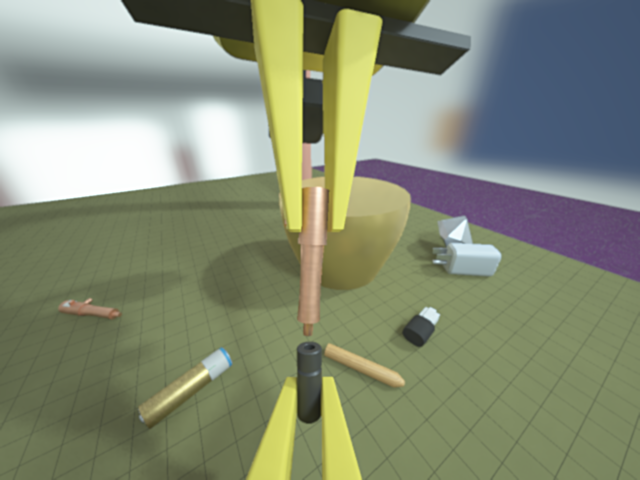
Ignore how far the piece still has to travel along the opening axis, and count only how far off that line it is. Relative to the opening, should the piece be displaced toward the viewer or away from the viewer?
Toward the viewer
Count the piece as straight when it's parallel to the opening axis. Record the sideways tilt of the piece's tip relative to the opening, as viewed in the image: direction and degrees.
Left, 3°
